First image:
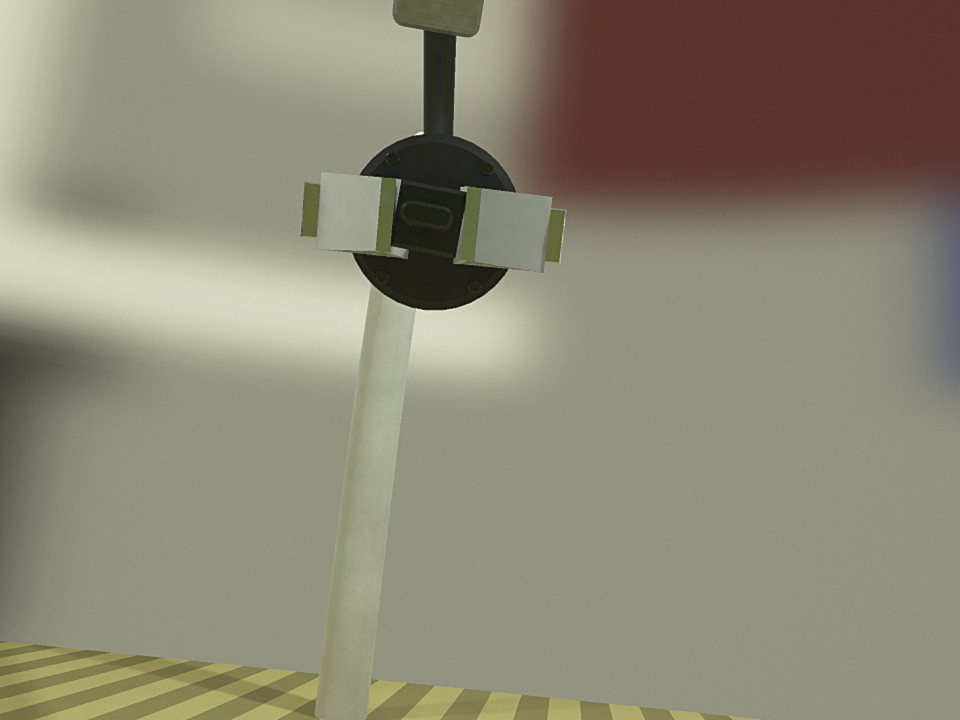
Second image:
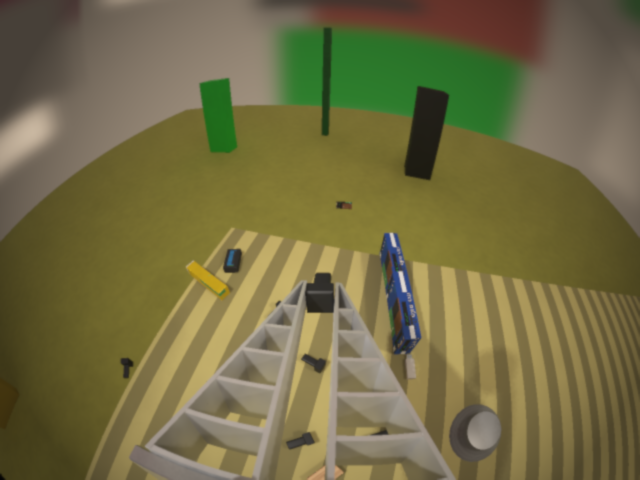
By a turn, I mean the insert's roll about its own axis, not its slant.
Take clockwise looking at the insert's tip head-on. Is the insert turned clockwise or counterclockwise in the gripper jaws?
Clockwise

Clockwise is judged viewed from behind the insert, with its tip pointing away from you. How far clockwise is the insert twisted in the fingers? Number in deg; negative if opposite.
-5
